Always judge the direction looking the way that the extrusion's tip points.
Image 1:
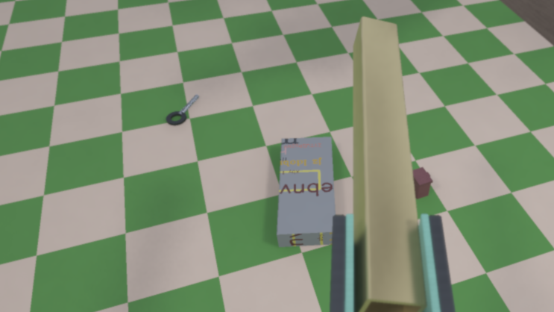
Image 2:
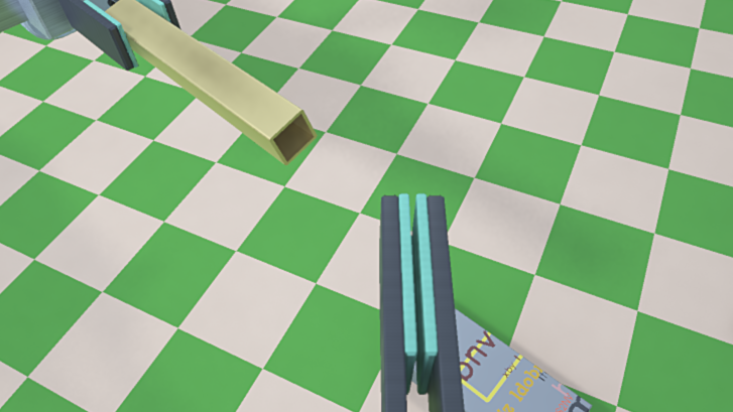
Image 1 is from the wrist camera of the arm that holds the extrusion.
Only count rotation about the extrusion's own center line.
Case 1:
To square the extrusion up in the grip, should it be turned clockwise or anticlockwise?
anticlockwise
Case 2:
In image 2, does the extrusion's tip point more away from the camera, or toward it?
toward
